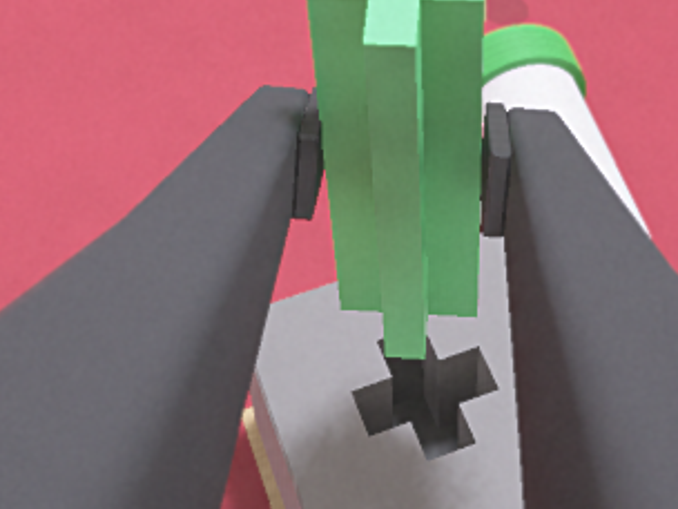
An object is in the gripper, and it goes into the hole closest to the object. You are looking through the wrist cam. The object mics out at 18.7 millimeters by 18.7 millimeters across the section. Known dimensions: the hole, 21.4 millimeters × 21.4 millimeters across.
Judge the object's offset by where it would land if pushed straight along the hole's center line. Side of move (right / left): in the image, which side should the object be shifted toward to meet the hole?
Right

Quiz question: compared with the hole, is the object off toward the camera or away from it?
Toward it

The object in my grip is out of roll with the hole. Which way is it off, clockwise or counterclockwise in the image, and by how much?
Clockwise, by 26°.
